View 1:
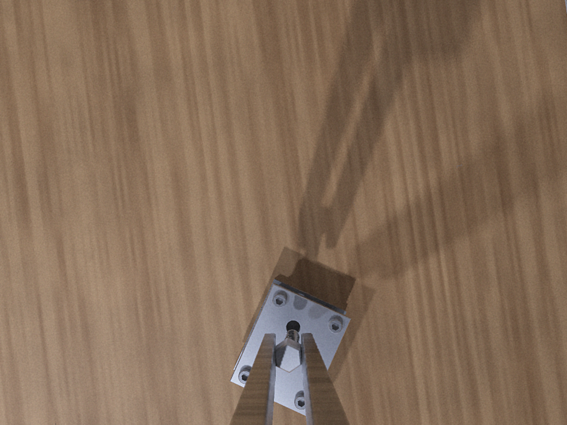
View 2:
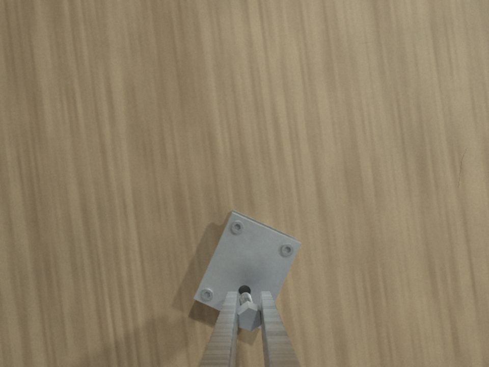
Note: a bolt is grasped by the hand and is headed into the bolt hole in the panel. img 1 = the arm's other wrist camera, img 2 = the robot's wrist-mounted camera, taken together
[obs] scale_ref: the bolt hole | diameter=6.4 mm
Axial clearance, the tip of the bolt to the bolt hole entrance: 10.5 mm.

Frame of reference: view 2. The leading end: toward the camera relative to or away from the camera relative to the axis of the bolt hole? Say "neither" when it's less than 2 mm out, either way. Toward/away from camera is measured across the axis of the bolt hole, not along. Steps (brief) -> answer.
View 2: leading end at (245, 298), bolt hole at (244, 291)
View 1: leading end at (292, 336), bolt hole at (293, 327)
Let g be the gap along the axis, d the offset away from view 2's camera, and s the offset to the right in view 2
s ≈ 0.5 mm
In view 2 it looks 3.1 mm out along the axis: 0.32 g + 0.95 d = 3.1
In view 1 it looks 3.4 mm out along the axis: 0.3 g - 0.95 d - 0.08 s = 3.4
Solving: g = 10.5 mm, d = -0.3 mm
=> neither
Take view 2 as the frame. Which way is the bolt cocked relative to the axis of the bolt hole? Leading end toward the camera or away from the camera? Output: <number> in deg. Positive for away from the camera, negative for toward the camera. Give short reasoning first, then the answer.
If it were straight, the bolt would be seen about 20° from end-on
It's seen about 20° from end-on
Its rear end leans 20 - 20 = 0°
=> 0
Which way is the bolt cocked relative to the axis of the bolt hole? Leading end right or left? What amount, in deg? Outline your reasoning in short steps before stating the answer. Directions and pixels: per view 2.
Leading end at (245, 298)
20 mm back along its center line: (249, 316)
If it were straight, that would be at (245, 316)
The difference has a component of 4.3 px right
At about 2.49 px/mm, that's 4.3 / 2.49 = 1.7 mm
Its rear end leans asin(1.7 / 20) = 5° that way, so its leading end points left
=> Left, 5°
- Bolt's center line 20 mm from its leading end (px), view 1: (288, 355)
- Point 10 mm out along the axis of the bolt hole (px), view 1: (293, 335)
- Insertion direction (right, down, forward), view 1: [0.01, 0.02, 1.00]
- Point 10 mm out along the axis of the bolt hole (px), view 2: (244, 298)
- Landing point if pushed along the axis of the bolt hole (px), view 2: (245, 290)
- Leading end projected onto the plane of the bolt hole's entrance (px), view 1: (292, 328)
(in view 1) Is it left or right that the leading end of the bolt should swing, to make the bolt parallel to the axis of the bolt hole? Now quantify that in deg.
Left, 5°
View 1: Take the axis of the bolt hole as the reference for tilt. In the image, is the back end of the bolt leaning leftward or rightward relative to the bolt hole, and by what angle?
Leftward, 5°
